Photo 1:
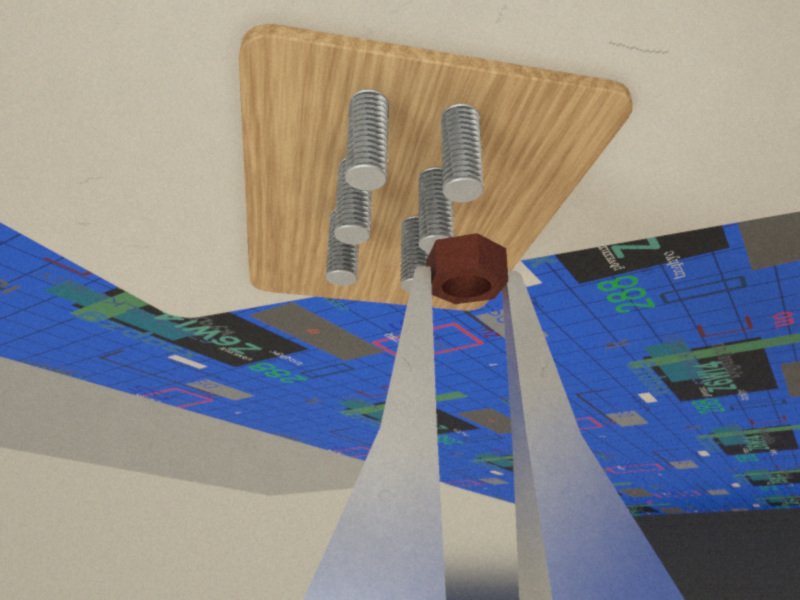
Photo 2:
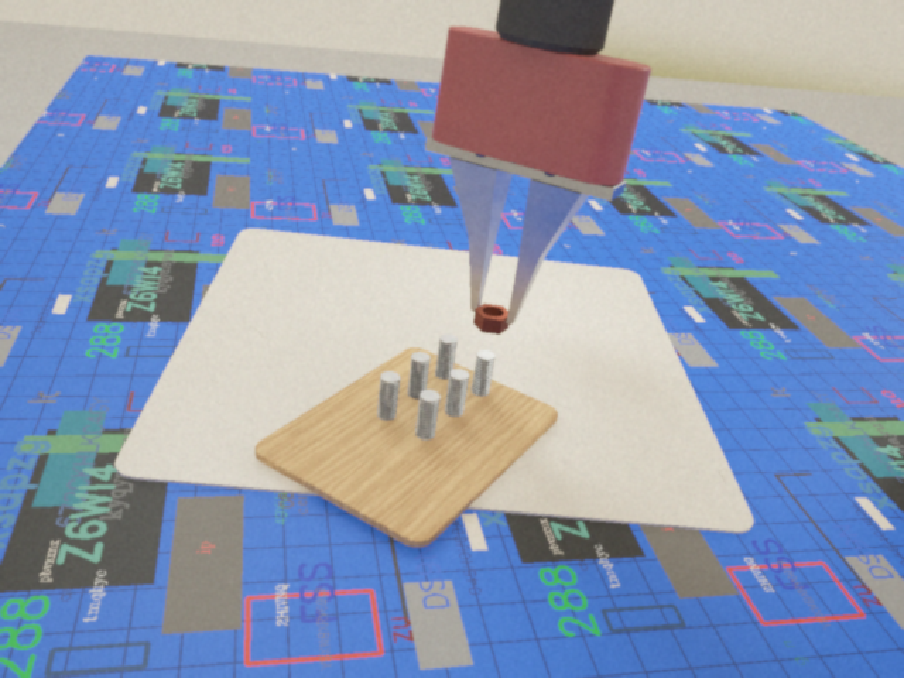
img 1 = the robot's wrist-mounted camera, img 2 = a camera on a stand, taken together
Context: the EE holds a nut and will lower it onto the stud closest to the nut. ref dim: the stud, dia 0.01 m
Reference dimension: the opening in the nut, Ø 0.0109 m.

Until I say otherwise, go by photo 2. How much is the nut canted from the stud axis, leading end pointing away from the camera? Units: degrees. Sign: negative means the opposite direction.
0

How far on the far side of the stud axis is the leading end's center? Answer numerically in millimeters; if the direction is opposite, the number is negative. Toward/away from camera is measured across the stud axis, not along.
0
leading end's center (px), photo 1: (465, 253)
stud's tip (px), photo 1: (462, 191)
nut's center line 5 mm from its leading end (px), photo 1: (465, 272)
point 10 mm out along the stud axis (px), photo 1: (464, 227)
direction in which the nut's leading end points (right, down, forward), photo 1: [0.01, -0.90, 0.43]
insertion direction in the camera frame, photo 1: [0.01, -0.90, 0.43]
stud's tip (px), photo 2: (486, 354)
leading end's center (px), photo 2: (490, 326)
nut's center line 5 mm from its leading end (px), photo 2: (492, 317)
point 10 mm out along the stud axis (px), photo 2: (488, 337)
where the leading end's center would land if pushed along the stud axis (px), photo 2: (486, 354)
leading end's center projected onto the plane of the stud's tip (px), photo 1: (462, 191)
